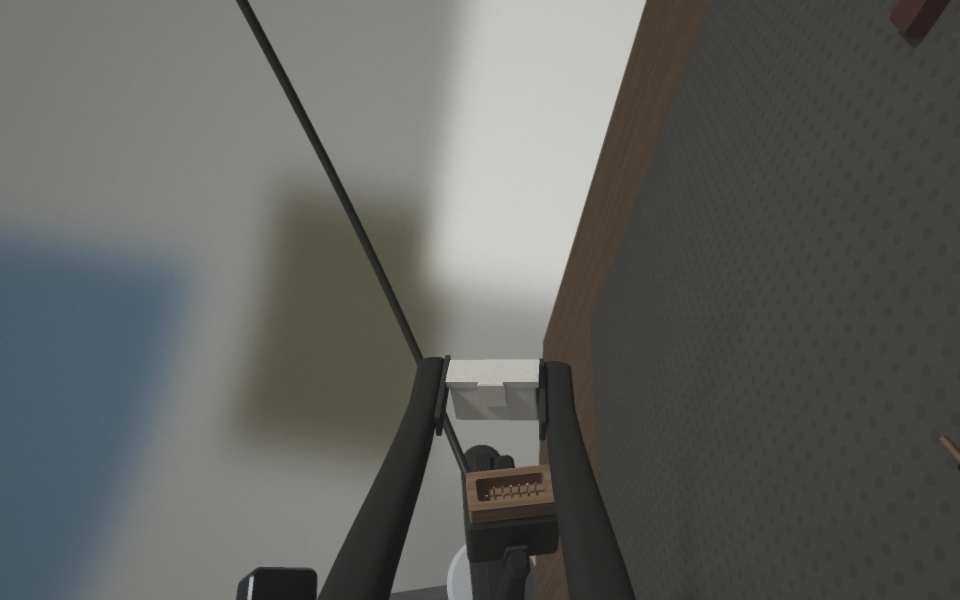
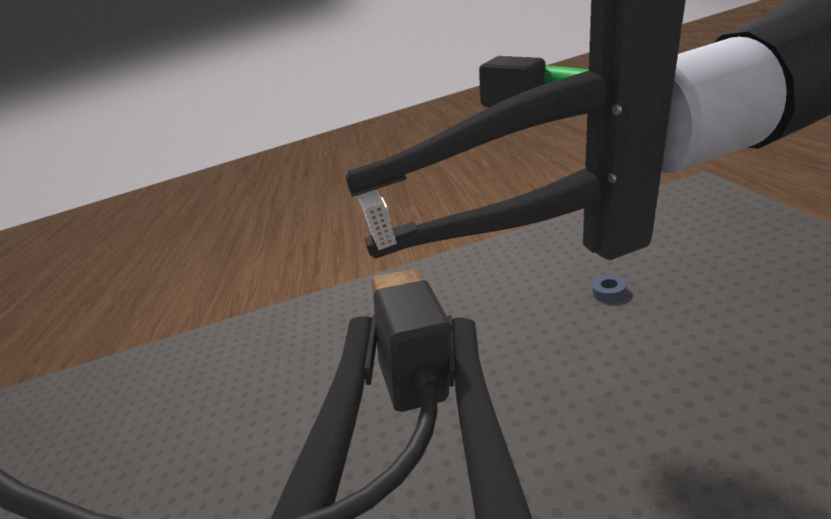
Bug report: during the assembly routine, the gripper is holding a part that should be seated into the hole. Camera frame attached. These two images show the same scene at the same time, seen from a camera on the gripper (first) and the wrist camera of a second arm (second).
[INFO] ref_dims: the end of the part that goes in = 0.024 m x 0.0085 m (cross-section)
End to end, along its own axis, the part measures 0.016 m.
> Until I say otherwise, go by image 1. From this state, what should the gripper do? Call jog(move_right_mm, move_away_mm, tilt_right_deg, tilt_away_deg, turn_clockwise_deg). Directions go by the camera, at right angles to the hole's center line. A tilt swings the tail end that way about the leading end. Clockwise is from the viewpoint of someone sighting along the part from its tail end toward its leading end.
jog(4.9, 7.2, 6, 0, -14)

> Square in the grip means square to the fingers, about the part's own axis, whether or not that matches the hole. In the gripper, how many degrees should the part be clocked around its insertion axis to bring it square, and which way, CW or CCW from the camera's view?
3° CCW

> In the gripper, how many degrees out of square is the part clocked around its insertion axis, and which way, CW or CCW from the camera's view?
3° CW

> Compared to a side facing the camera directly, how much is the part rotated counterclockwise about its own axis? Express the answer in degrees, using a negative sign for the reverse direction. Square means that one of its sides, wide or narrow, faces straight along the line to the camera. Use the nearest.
-11

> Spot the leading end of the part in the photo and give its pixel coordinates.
[498, 409]

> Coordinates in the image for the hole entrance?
[511, 486]

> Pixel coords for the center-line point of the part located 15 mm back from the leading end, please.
[492, 371]

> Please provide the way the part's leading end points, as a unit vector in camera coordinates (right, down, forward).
[0.12, 0.81, 0.57]

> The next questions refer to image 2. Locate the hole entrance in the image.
[395, 308]

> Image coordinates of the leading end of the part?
[381, 227]

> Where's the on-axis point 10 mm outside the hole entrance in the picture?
[388, 291]

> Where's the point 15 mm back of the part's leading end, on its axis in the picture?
[372, 208]

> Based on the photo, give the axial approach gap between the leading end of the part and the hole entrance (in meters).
0.0461 m

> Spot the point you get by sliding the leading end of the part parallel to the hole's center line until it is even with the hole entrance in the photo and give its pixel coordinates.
[412, 291]

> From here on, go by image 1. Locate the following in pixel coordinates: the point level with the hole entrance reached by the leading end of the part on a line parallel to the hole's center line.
[497, 504]
